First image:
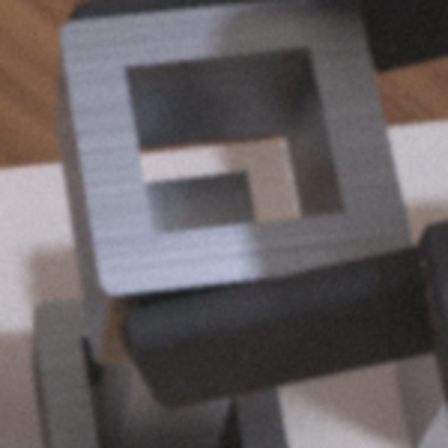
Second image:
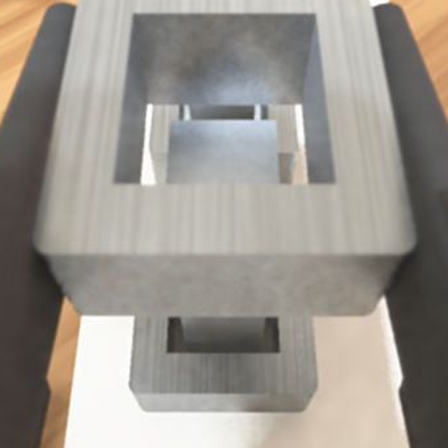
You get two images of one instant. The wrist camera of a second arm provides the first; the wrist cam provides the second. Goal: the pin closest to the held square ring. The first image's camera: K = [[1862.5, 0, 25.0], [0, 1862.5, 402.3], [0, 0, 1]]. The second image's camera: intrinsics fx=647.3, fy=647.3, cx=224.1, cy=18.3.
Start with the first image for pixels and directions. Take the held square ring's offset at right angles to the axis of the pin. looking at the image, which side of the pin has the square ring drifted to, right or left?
right

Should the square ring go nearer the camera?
Yes

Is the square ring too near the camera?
No

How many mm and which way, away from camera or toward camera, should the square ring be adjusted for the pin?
0.8 mm toward the camera.
